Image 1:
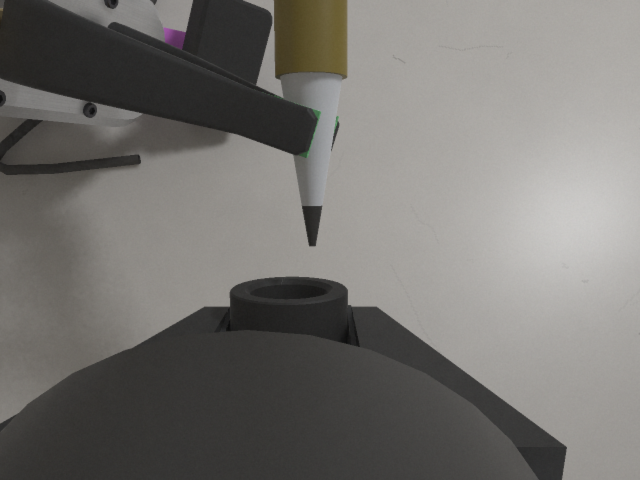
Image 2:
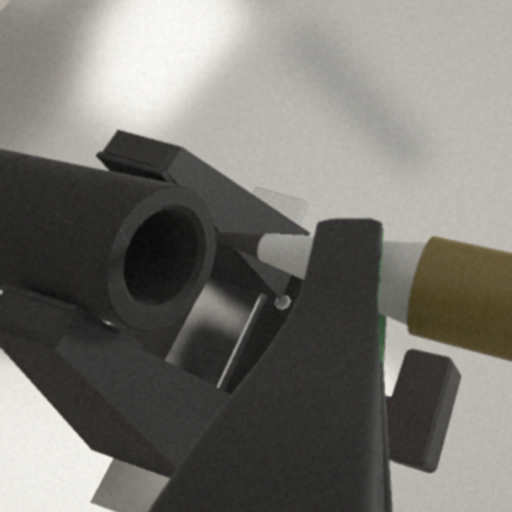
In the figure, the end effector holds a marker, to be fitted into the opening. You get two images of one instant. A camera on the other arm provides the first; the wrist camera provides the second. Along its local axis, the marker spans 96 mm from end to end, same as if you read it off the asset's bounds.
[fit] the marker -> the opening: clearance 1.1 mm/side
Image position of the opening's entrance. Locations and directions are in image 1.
(289, 288)
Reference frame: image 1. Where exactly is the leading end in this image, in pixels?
(312, 246)
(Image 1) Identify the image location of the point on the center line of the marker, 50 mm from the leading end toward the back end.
(311, 43)
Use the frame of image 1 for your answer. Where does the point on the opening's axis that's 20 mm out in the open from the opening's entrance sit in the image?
(288, 209)
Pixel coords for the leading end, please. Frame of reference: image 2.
(218, 236)
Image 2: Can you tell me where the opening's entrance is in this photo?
(168, 259)
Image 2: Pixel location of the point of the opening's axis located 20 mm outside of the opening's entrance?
(255, 280)
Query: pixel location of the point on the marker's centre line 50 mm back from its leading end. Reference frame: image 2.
(467, 295)
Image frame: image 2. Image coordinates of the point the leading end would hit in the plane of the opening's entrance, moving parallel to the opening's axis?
(174, 225)
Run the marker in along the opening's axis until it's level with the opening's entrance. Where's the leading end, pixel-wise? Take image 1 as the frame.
(312, 285)
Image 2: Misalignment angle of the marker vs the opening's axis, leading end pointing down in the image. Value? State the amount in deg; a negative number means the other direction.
0
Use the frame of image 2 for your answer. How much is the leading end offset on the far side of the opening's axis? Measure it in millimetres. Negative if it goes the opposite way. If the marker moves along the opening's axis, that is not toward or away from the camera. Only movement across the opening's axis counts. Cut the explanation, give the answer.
-1.2
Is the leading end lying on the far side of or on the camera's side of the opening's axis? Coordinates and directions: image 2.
camera's side
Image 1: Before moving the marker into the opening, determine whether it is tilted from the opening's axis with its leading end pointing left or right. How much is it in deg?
0°
